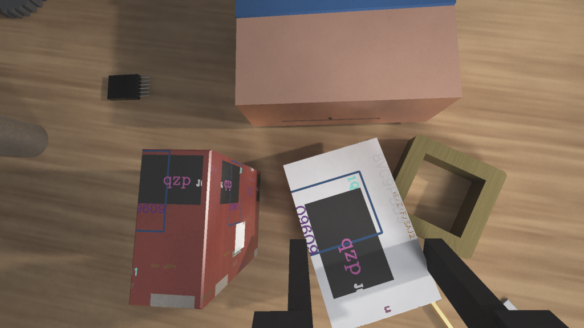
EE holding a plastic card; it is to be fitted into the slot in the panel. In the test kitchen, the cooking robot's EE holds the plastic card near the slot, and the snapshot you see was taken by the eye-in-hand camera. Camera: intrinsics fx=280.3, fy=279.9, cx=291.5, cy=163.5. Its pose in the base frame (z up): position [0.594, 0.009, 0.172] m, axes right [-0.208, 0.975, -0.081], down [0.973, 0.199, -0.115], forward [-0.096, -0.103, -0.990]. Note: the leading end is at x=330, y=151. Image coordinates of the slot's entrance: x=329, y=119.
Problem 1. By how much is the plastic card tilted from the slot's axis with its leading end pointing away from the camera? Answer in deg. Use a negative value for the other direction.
+6
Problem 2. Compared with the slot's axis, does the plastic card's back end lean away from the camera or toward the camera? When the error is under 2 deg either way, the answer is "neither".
Toward
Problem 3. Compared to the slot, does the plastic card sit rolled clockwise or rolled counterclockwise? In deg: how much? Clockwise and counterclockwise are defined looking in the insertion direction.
Clockwise, 4 deg
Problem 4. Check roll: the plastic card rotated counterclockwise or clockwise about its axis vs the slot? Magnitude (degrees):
Clockwise, 4 deg
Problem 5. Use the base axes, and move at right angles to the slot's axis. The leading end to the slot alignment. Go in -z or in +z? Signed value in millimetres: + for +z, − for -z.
-1.3
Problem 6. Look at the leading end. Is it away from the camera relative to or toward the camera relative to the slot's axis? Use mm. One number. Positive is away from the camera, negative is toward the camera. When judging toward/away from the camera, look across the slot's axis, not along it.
-1.4
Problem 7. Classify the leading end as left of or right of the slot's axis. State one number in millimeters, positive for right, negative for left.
-0.3
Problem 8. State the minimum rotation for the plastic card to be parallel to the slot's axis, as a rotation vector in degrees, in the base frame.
[-1, 7, -17]
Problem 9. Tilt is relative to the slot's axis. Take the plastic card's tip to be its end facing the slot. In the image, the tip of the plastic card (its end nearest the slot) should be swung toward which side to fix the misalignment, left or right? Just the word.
right
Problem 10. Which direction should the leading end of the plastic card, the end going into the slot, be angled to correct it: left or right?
right
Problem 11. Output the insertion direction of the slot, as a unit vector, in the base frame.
[-0.98, -0.22, 0.00]
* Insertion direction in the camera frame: [-0.01, -0.99, 0.12]
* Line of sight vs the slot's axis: 75 deg
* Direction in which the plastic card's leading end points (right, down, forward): [-0.29, -0.92, 0.25]
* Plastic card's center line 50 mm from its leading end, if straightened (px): x=332, y=244
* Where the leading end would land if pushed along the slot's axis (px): x=329, y=119
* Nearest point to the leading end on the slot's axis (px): x=330, y=151
